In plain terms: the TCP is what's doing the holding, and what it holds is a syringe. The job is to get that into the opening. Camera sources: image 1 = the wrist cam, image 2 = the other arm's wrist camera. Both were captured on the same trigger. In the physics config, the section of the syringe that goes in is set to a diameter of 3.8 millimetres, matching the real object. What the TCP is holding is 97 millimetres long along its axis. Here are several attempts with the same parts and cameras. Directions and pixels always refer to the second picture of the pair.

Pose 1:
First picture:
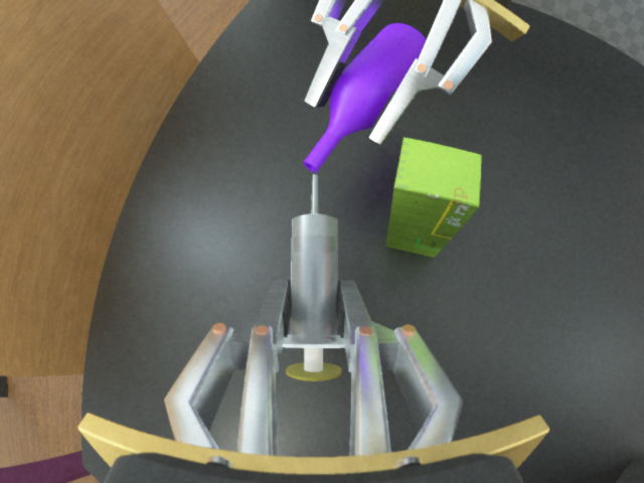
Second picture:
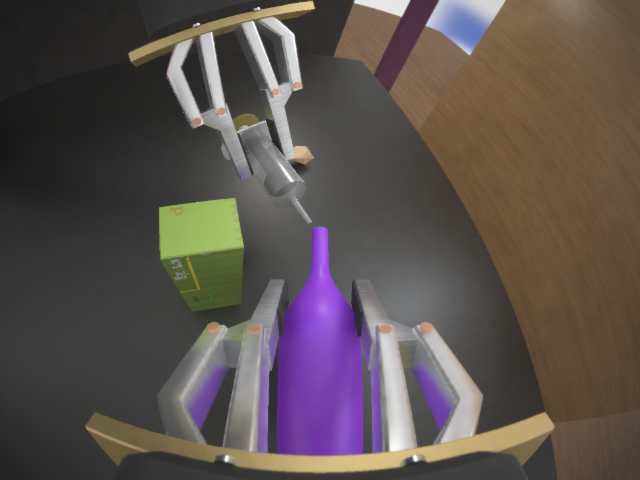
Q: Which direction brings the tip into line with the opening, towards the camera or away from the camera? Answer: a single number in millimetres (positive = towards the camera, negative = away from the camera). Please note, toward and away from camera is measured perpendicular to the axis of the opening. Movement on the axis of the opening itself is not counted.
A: -2
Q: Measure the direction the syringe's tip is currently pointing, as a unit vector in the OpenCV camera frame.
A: [0.53, 0.75, -0.39]

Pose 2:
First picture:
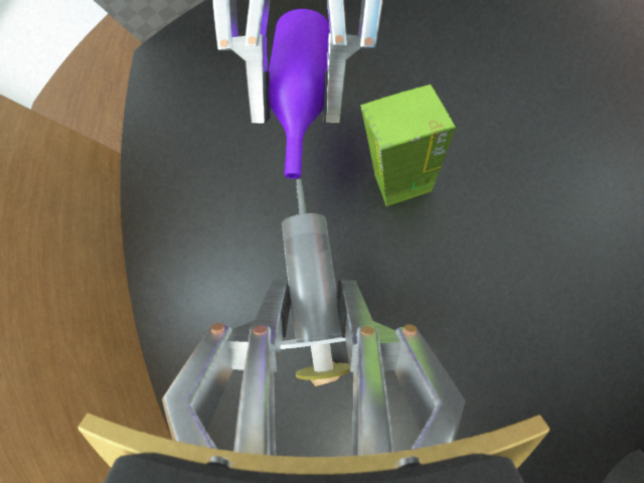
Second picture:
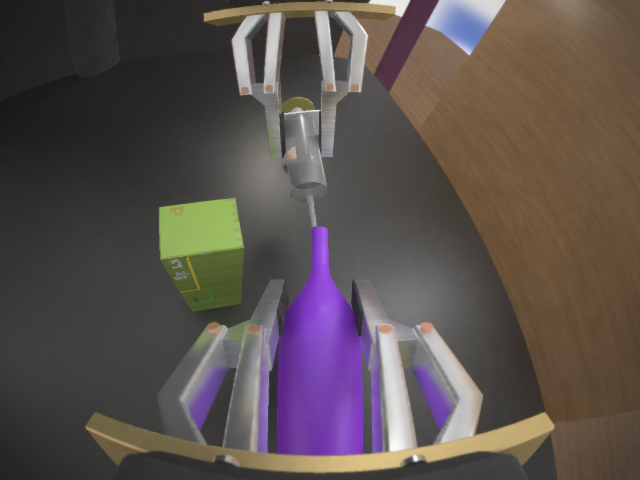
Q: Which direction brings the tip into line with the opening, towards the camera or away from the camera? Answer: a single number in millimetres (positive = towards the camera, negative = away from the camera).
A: 1
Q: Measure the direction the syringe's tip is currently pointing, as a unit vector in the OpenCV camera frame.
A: [0.15, 0.92, -0.37]

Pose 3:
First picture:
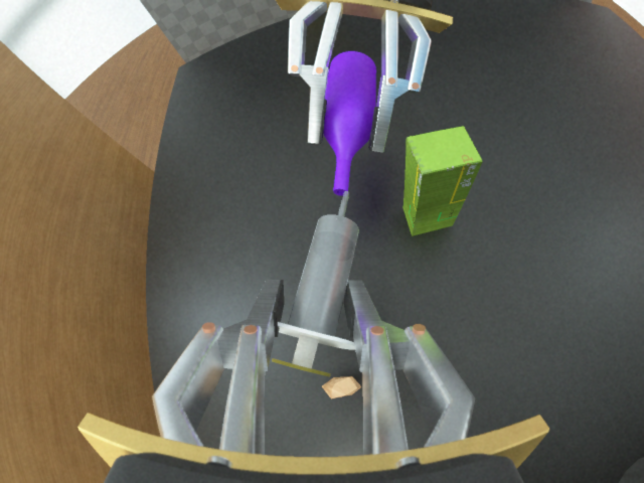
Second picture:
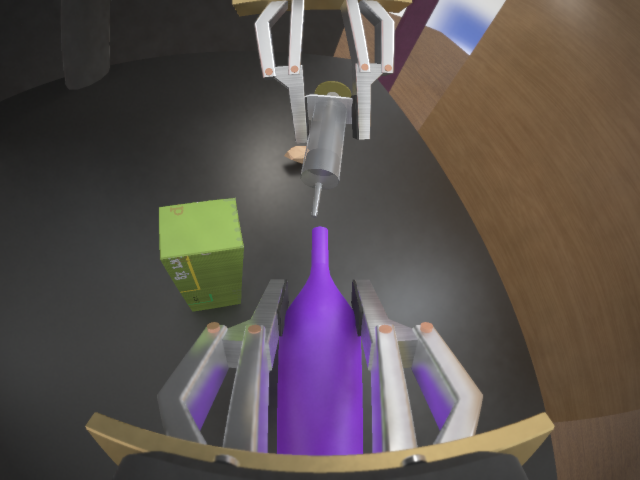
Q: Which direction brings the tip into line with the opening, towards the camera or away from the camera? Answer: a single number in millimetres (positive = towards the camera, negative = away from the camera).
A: -8
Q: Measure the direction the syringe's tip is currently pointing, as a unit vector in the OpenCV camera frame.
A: [-0.13, 0.93, -0.33]

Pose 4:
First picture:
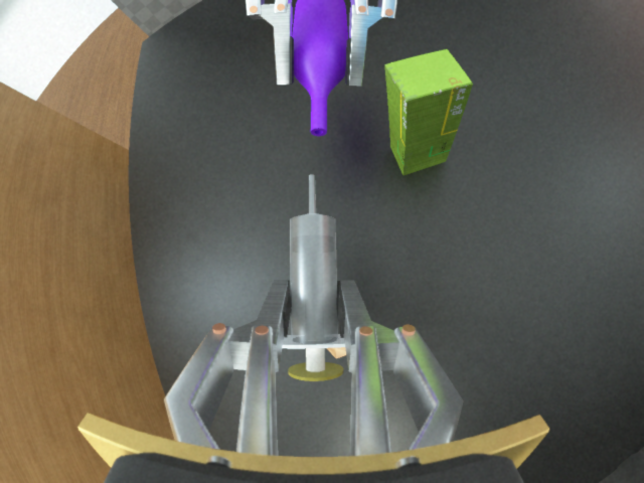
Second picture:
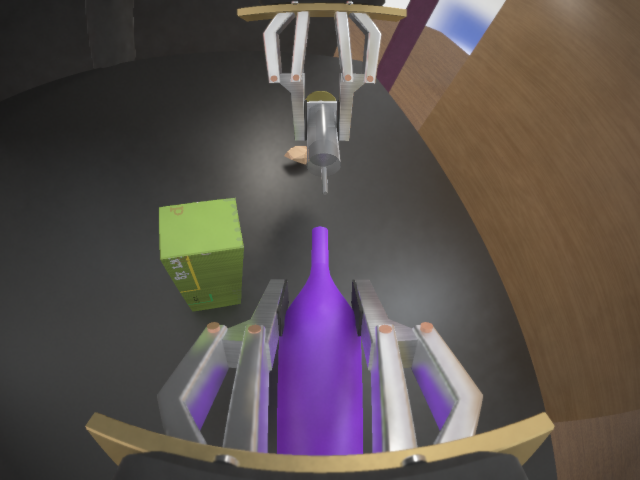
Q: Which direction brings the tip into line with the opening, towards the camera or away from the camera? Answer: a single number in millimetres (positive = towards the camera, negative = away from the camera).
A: 0
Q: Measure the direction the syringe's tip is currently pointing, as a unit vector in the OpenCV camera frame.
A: [0.03, 0.87, -0.49]
